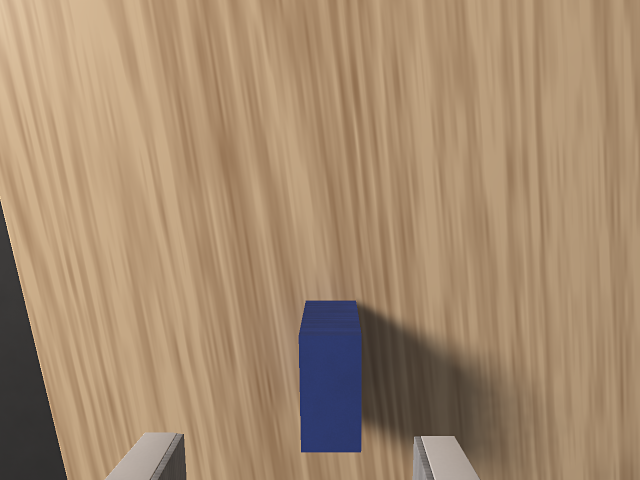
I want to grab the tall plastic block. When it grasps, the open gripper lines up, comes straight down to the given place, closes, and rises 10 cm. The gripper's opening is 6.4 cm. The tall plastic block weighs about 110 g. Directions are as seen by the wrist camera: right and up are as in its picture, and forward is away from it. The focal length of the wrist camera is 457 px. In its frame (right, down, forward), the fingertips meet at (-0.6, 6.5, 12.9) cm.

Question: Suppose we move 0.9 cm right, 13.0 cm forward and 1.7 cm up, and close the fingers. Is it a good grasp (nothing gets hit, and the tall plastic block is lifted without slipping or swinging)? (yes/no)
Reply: yes
